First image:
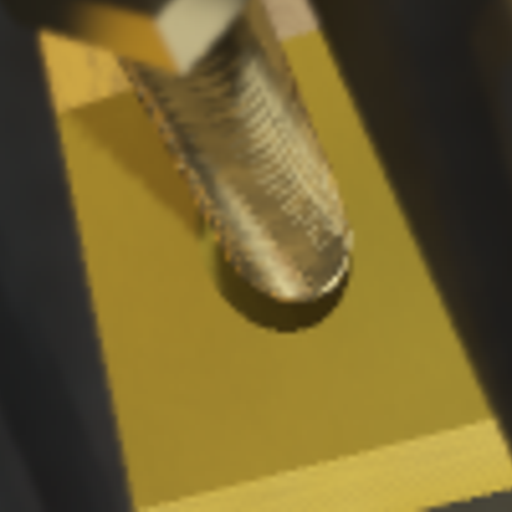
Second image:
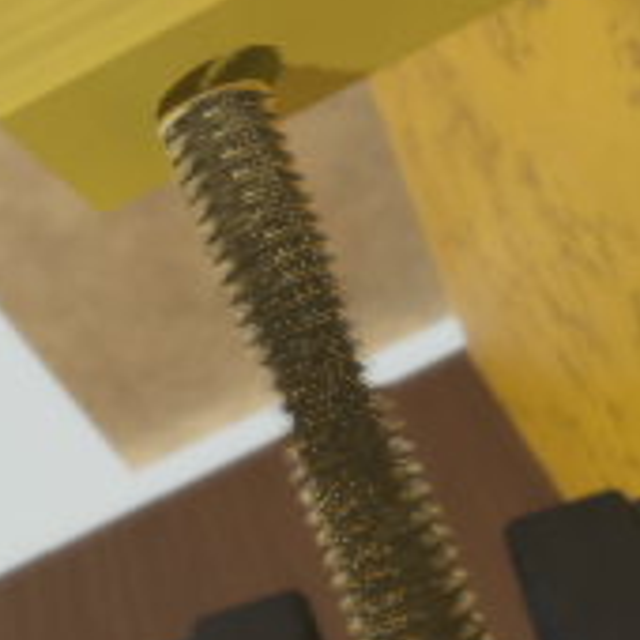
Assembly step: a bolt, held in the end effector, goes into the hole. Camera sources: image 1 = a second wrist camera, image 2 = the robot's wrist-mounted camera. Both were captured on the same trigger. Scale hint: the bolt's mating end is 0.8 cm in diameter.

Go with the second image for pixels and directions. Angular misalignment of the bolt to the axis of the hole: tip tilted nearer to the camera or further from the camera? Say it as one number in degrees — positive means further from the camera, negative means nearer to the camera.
-6
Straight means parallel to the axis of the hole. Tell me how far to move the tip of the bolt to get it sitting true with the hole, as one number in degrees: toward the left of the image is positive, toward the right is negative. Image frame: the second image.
5°
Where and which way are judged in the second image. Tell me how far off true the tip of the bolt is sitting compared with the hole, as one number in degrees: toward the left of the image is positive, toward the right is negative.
-5°
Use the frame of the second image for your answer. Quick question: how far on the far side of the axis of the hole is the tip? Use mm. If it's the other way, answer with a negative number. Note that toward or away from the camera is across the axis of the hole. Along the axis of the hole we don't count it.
0.2
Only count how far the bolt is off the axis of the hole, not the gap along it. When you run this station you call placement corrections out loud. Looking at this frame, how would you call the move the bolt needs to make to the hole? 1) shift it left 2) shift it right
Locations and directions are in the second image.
2
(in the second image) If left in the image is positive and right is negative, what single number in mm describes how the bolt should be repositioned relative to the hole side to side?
-1.0 mm
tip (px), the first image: (284, 227)
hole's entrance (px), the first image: (272, 238)
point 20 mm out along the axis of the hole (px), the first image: (190, 164)
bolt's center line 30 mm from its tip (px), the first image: (184, 18)
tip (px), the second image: (212, 106)
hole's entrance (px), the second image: (221, 89)
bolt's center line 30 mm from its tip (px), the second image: (385, 547)
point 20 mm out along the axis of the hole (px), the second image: (361, 364)
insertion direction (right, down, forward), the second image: [-0.42, -0.88, 0.23]
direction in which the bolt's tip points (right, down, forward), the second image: [-0.36, -0.93, 0.12]
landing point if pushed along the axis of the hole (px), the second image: (207, 98)
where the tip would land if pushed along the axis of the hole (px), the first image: (286, 229)
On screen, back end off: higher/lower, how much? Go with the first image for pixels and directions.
Higher, 7°
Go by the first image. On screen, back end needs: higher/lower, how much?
Lower, 7°
